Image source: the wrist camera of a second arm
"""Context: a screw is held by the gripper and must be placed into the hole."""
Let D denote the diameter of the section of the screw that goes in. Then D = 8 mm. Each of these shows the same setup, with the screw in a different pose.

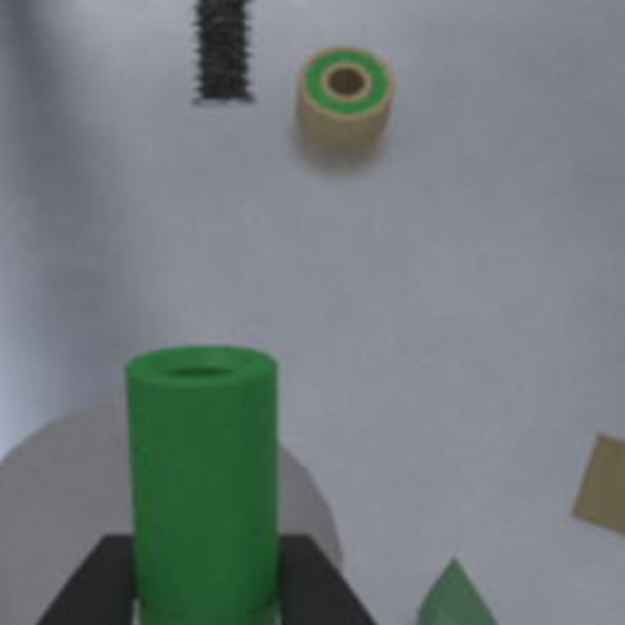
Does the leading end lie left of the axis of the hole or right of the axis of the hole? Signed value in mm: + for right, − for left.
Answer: 3.4
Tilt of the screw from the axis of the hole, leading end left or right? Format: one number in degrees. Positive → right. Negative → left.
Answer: 0
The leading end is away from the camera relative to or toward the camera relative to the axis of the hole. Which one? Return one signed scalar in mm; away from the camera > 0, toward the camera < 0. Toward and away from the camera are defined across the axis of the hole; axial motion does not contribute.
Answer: 5.6
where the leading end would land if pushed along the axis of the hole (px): (228, 350)

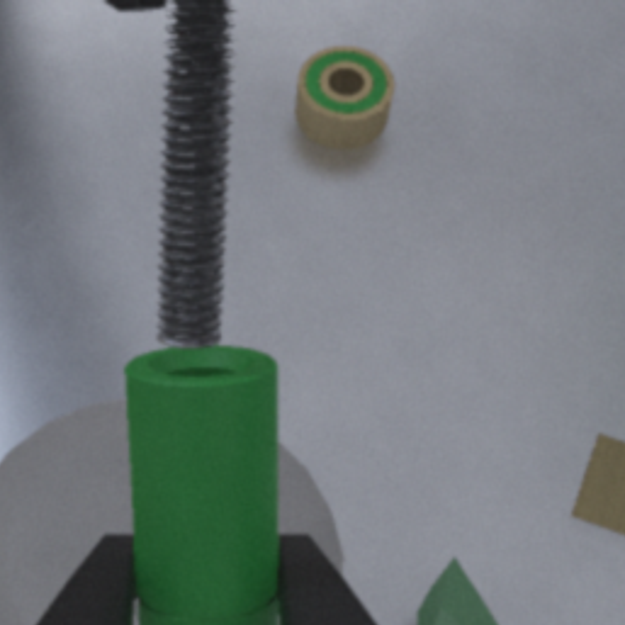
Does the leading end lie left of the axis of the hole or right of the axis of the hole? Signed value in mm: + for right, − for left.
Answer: -1.4
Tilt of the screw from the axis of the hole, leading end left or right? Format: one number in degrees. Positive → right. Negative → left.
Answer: -4
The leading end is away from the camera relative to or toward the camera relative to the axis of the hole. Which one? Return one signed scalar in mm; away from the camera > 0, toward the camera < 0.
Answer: -2.5
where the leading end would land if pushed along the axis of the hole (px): (189, 368)

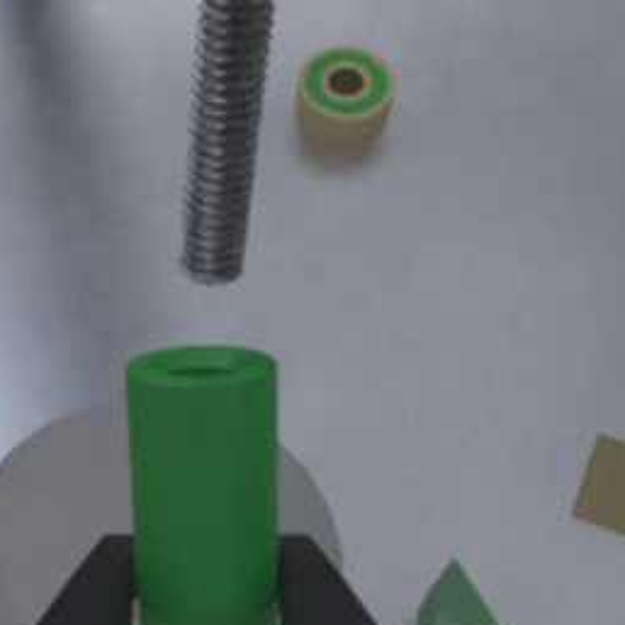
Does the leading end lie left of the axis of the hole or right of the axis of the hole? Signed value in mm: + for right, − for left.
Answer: 1.4
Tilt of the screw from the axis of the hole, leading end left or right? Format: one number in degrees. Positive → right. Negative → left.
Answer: -6
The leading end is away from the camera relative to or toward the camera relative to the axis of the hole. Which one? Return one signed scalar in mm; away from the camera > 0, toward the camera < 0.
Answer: 1.2
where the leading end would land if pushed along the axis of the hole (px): (212, 359)

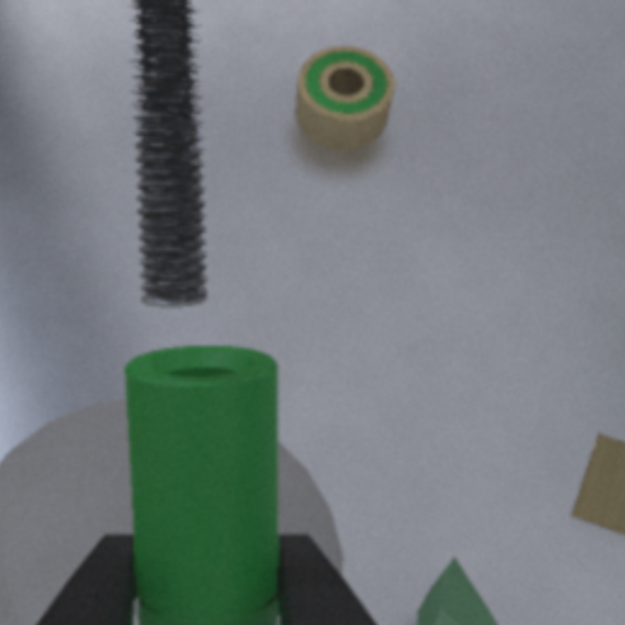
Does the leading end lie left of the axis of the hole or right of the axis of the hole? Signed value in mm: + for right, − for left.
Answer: -2.9
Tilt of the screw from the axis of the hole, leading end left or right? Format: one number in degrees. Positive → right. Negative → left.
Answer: 0
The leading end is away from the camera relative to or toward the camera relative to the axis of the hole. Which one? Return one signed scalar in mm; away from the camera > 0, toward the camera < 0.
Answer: -5.1
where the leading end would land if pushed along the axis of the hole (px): (177, 374)

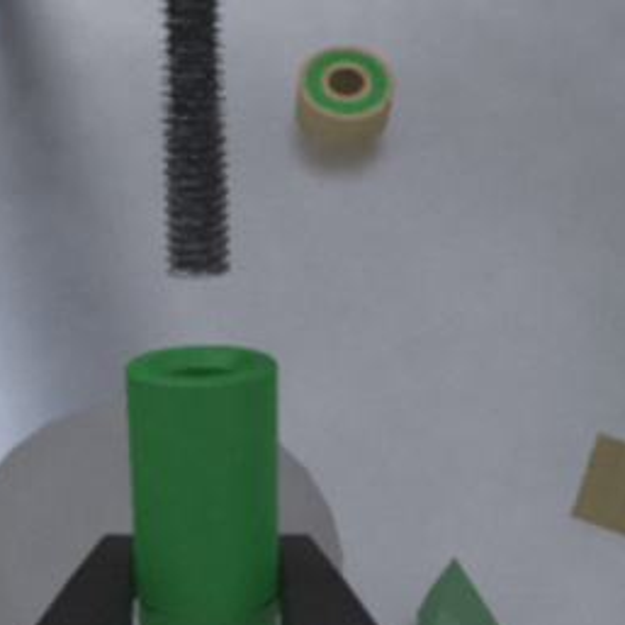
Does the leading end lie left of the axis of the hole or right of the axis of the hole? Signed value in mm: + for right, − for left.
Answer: 0.0
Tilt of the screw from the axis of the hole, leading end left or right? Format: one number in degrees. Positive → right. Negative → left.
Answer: 0
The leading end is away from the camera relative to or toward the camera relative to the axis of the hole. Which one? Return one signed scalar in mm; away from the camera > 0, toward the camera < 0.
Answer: 0.0
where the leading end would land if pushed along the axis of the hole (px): (200, 362)

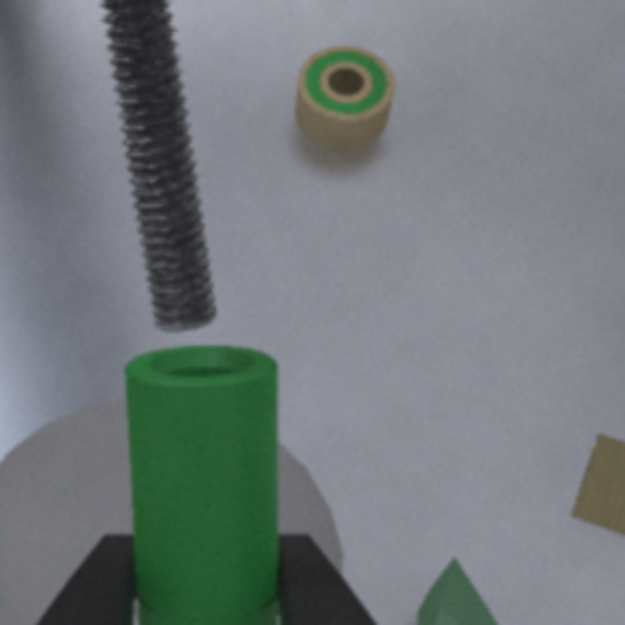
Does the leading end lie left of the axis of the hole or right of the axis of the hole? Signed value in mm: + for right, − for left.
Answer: -1.7
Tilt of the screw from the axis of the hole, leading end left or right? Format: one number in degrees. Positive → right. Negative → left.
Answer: 7
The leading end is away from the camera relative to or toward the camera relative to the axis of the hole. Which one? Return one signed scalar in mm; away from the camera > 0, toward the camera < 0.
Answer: -1.2
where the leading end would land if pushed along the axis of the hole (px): (187, 365)

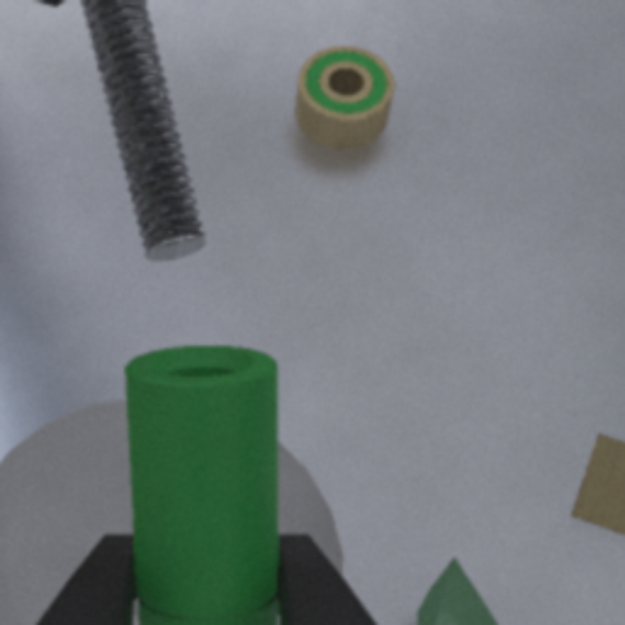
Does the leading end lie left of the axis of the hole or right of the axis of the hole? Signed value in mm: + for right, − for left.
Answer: -2.5
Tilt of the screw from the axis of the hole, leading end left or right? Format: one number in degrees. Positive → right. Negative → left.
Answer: 12
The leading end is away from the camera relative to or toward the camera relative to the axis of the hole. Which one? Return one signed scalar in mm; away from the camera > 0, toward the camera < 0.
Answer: 6.0
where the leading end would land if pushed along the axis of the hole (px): (180, 351)

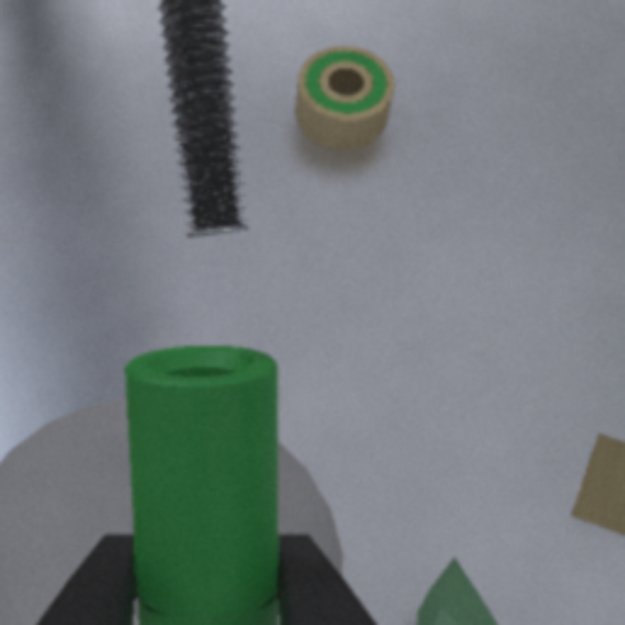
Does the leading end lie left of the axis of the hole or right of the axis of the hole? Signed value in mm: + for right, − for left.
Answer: 2.4
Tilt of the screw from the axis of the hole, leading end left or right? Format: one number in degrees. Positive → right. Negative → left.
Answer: 6
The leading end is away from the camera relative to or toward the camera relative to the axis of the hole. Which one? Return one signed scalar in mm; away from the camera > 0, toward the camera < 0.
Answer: 3.1
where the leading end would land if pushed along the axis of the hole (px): (220, 355)
